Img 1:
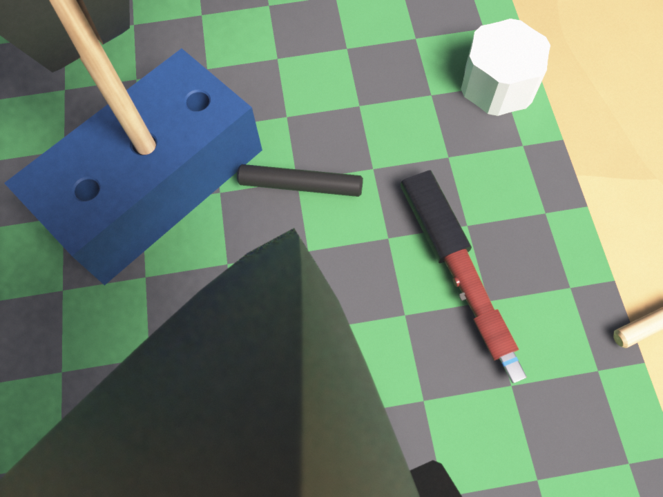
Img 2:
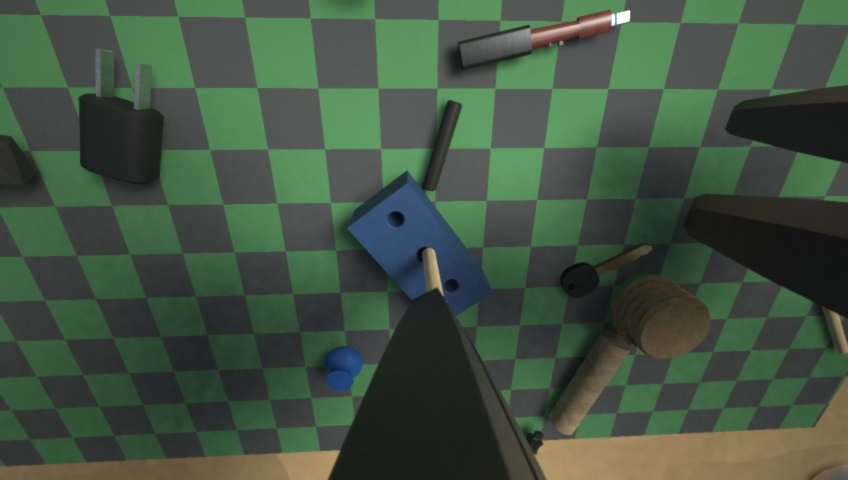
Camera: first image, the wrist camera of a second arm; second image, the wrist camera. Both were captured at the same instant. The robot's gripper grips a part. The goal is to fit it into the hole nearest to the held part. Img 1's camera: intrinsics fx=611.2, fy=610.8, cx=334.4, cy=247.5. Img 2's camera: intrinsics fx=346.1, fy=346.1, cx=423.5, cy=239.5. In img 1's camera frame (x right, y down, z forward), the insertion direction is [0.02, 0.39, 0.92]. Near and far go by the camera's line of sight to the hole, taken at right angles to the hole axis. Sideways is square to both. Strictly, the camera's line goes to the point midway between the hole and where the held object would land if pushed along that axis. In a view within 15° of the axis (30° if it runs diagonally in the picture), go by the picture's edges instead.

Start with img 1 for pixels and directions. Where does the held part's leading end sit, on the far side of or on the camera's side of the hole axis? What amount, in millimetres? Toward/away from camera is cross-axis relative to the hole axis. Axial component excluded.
1.9 mm to the camera's side

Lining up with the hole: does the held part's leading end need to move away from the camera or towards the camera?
away

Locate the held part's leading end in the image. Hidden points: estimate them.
(146, 147)

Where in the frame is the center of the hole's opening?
(143, 143)

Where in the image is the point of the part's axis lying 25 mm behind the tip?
(113, 91)

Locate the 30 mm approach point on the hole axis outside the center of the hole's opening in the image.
(103, 72)

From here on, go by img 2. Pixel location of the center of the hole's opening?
(424, 254)

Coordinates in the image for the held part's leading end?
(428, 252)

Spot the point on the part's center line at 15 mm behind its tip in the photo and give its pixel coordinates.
(431, 270)

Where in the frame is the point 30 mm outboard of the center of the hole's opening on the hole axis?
(429, 293)

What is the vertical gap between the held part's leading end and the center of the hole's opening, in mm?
0.2

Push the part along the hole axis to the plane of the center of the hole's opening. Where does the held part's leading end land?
(428, 252)

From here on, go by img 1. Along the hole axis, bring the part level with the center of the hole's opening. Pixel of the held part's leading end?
(146, 148)
